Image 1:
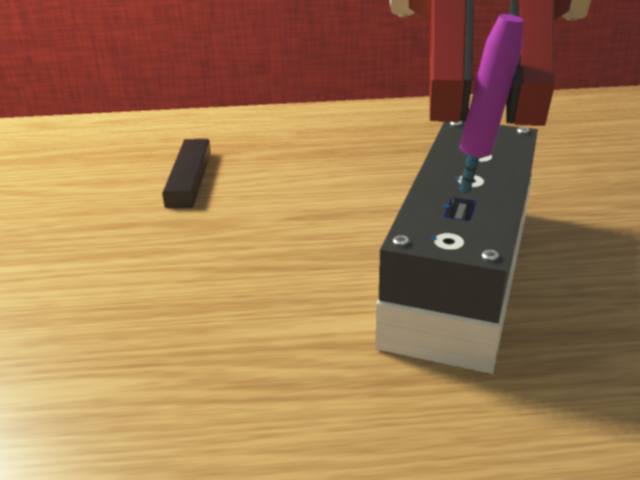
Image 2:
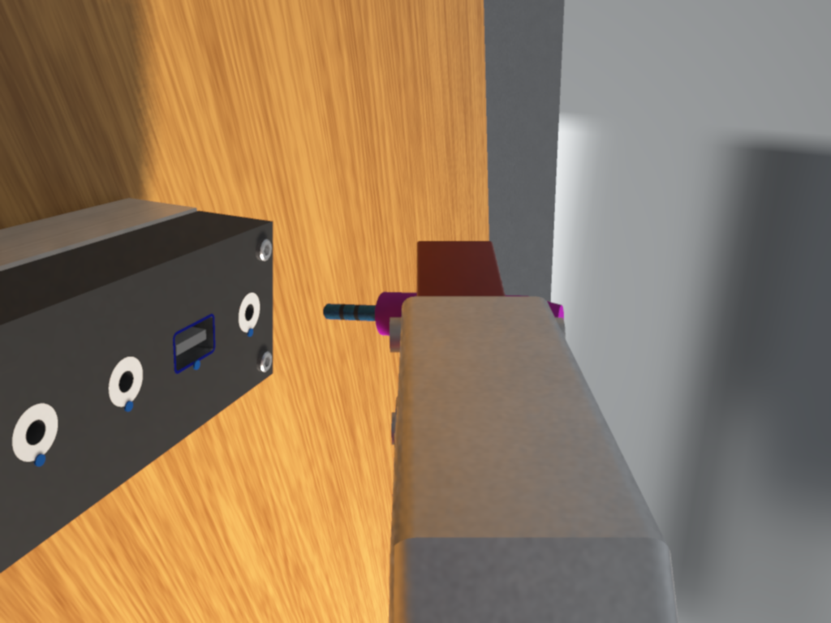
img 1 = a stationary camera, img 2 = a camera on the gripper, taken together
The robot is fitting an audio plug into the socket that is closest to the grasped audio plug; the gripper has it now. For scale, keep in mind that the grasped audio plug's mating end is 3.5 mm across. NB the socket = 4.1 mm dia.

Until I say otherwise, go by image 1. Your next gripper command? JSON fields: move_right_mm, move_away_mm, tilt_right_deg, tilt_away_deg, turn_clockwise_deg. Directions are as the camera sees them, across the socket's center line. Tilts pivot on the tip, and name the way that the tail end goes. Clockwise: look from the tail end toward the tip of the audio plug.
{"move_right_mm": -3.2, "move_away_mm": 1.0, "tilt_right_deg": -8, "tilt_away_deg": 0, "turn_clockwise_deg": 0}
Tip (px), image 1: [464, 191]
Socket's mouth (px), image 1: [448, 241]
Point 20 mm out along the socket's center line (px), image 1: [453, 185]
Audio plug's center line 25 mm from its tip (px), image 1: [485, 114]
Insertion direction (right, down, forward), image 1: [0.02, 0.84, 0.54]
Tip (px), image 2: [325, 311]
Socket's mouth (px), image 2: [249, 312]
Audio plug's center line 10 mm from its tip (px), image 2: [366, 312]
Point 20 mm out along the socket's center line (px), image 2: [328, 327]
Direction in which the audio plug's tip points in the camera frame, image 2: [-0.93, -0.03, 0.36]
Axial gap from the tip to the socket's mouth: 19 mm
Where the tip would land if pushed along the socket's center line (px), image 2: [250, 297]
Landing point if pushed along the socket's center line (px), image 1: [459, 244]
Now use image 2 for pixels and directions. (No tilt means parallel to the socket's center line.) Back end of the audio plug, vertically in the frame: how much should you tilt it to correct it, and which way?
7°, down
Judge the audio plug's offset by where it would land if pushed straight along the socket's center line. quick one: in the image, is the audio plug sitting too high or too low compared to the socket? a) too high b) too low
a
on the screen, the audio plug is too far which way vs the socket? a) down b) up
b
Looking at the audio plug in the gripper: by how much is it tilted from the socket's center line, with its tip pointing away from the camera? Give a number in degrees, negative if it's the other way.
4
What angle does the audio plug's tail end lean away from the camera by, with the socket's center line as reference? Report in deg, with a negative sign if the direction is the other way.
-4
